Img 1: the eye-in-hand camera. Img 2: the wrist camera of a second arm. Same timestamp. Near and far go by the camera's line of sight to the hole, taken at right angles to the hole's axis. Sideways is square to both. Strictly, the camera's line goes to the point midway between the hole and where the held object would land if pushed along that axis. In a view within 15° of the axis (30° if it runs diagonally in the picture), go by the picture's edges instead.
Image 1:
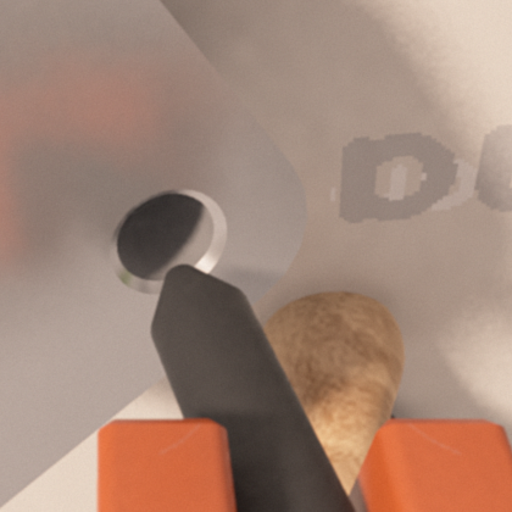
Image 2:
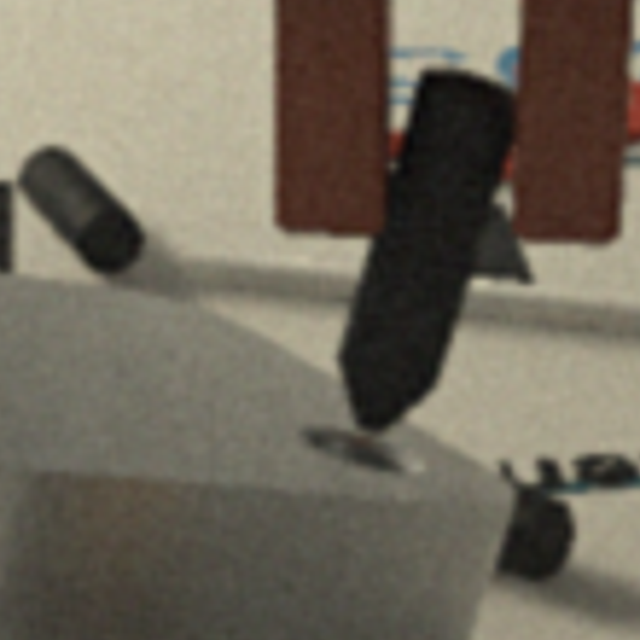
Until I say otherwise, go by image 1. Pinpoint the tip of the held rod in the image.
[179, 275]
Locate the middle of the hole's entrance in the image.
[169, 243]
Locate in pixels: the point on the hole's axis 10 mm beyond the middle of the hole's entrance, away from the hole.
[205, 301]
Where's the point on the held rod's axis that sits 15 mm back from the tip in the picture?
[235, 398]
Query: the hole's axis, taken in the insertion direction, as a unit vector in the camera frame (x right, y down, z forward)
[-0.25, -0.49, 0.84]
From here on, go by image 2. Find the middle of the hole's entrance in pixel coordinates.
[360, 449]
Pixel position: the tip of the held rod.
[370, 426]
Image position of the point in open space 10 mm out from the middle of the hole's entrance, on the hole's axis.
[390, 346]
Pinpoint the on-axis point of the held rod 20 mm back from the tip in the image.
[430, 228]
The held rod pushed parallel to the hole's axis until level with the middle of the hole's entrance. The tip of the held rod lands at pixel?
[361, 455]
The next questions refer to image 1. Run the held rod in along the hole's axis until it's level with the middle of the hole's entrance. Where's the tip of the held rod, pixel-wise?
[170, 259]
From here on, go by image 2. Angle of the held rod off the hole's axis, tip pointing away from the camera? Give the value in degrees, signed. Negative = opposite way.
+11.7
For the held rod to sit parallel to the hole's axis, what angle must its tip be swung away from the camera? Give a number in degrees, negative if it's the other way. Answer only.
-11.7
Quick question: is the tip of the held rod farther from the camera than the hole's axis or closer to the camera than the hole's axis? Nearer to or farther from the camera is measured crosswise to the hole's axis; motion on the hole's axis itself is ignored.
Closer
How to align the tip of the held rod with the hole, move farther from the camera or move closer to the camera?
Farther
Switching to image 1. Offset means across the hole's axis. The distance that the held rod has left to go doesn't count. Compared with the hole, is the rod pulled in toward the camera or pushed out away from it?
Pushed out
